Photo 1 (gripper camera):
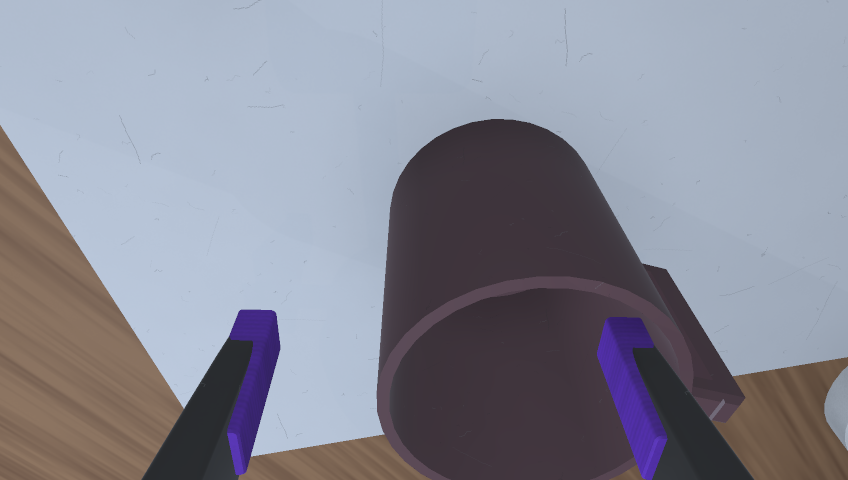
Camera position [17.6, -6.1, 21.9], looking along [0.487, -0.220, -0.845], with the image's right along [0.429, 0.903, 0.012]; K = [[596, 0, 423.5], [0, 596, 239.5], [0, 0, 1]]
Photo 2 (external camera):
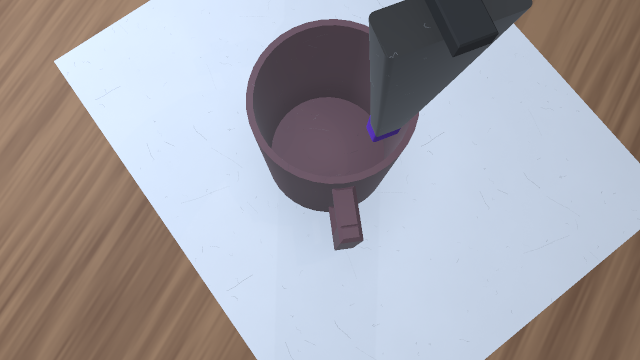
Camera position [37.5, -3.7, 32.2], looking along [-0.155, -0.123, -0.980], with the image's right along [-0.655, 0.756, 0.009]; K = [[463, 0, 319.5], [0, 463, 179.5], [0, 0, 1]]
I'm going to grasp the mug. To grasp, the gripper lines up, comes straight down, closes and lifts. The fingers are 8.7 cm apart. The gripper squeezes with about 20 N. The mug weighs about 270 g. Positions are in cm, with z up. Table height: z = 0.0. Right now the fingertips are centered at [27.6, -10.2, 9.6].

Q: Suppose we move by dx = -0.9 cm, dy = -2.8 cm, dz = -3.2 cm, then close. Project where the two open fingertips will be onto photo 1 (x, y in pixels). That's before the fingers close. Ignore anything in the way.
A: [208, 274] and [481, 280]

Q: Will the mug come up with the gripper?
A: Yes
